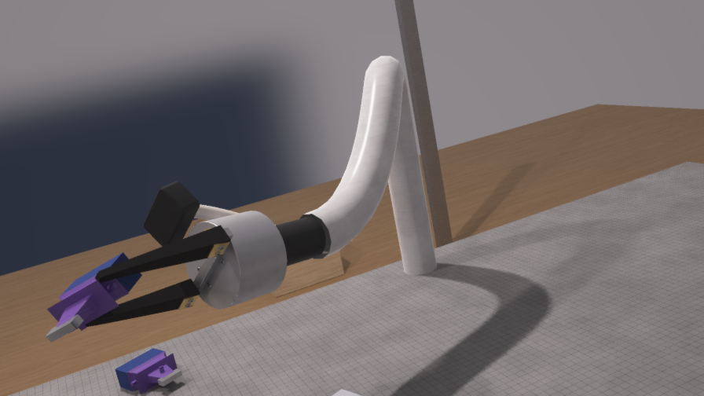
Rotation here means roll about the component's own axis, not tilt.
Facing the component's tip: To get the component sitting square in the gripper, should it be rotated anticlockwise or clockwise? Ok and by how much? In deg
Anticlockwise, 26.2 degrees
